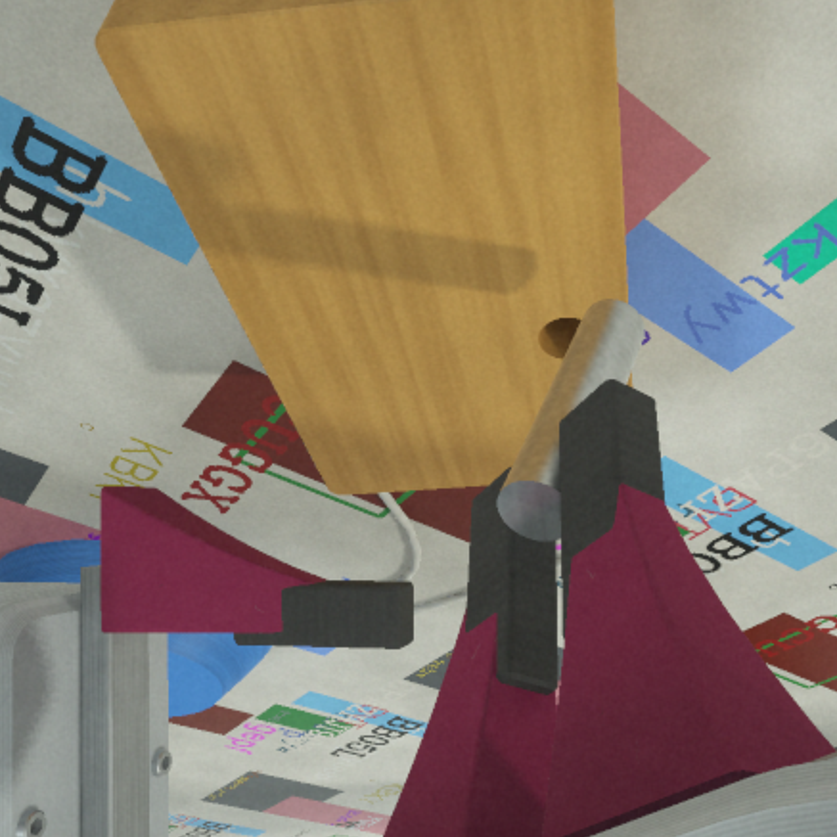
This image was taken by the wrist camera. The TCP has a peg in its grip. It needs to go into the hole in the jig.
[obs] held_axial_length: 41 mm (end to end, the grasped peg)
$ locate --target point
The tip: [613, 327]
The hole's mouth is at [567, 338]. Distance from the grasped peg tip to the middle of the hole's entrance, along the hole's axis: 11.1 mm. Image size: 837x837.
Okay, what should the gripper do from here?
Swing the peg's back end 15.1 degrees right and 13.6 degrees away from the camera, pivoting on its tip. Shift the peg 7 mm left and 13 mm away from the camera. Then slide it straight in.

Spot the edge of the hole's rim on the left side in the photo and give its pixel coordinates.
[538, 340]

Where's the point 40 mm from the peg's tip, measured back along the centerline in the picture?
[539, 503]

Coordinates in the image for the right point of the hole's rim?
[596, 337]

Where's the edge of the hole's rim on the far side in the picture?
[569, 359]

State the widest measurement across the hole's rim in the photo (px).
58 px

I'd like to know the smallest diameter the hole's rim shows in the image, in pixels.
41 px

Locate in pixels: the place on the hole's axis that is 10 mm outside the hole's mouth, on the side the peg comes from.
[568, 383]

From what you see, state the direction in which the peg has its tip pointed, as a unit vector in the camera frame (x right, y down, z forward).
[0.26, -0.65, 0.71]

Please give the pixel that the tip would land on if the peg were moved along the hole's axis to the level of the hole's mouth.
[610, 276]

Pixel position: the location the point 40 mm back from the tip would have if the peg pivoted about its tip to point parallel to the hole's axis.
[628, 557]

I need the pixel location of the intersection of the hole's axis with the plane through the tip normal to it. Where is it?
[568, 388]

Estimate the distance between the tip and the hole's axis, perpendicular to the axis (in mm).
15 mm
